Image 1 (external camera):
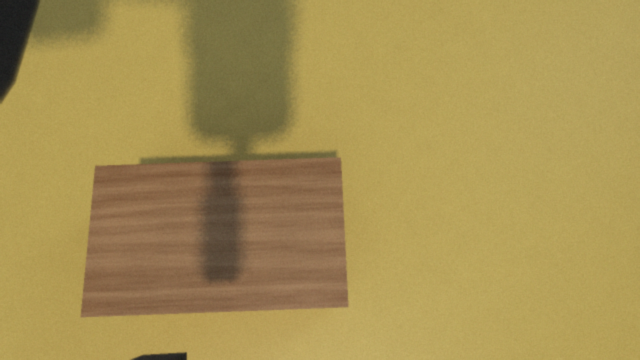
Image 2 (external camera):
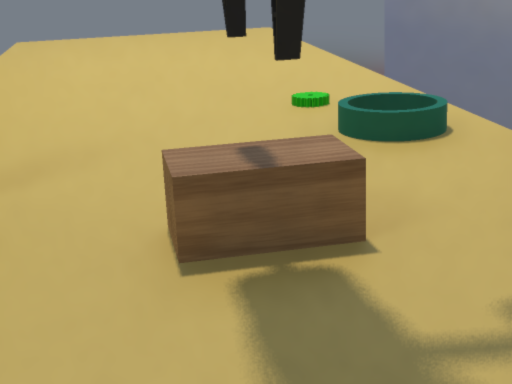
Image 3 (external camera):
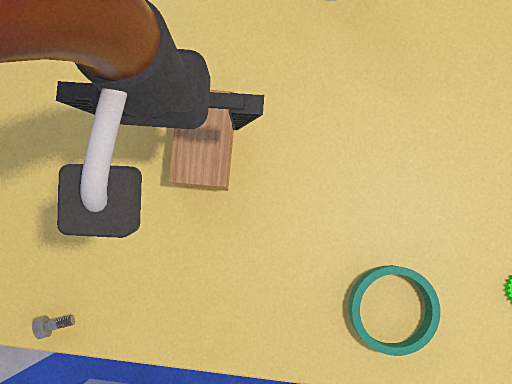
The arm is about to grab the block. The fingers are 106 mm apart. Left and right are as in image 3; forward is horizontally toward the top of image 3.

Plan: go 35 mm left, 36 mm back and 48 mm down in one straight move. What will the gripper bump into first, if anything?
Nothing
